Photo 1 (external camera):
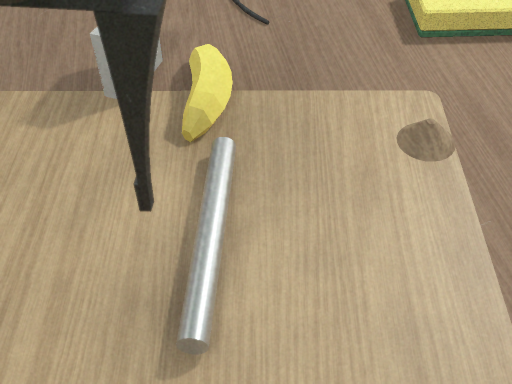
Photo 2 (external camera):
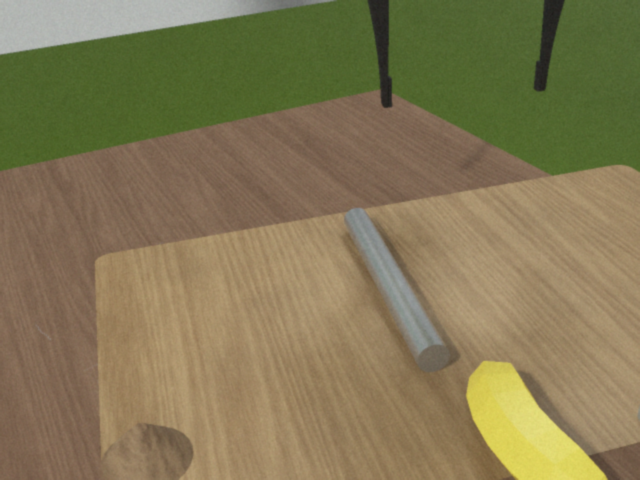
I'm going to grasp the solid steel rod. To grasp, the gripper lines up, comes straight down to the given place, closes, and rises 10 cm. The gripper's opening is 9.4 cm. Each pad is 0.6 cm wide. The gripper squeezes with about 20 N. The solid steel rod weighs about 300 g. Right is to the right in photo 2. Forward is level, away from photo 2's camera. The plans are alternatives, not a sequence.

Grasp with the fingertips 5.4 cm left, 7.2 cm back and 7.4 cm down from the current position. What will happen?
The fingers miss it, and close on air.

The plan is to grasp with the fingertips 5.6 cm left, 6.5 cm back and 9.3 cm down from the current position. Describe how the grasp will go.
It's held firmly, and lifts cleanly.

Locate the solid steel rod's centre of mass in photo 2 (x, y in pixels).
(389, 278)

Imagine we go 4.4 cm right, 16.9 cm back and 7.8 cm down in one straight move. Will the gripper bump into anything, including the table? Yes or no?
Yes

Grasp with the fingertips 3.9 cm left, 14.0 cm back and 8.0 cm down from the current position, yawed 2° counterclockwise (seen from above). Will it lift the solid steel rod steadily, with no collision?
No

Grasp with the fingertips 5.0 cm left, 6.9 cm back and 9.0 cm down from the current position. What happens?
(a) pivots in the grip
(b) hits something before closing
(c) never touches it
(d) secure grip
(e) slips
d

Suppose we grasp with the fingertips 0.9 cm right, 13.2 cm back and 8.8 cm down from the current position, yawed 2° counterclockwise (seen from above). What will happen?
A finger hits the solid steel rod on the way in.

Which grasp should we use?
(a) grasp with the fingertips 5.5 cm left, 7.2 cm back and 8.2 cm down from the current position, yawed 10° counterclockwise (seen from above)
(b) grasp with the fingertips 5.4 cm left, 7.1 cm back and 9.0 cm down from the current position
(b)

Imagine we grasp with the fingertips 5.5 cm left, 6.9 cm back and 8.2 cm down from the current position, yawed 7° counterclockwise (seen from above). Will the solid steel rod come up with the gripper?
No.

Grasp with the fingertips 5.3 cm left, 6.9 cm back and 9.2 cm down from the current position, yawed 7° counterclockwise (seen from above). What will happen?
It's held firmly, and lifts cleanly.

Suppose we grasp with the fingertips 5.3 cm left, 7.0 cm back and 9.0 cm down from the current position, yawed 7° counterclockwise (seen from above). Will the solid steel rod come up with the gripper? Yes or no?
Yes
